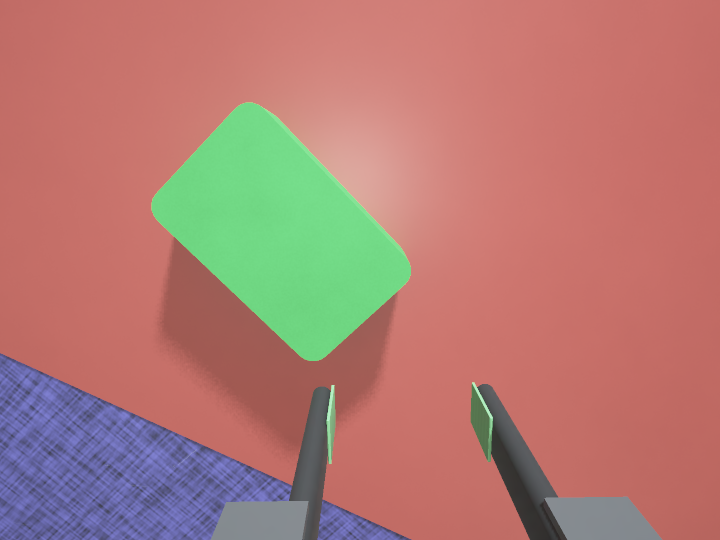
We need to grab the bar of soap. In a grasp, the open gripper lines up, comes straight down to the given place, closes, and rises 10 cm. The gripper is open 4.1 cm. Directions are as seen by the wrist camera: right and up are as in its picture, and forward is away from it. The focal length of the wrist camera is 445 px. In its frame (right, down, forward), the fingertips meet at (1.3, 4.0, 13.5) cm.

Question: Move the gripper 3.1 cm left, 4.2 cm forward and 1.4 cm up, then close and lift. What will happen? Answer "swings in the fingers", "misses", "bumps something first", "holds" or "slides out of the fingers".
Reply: slides out of the fingers
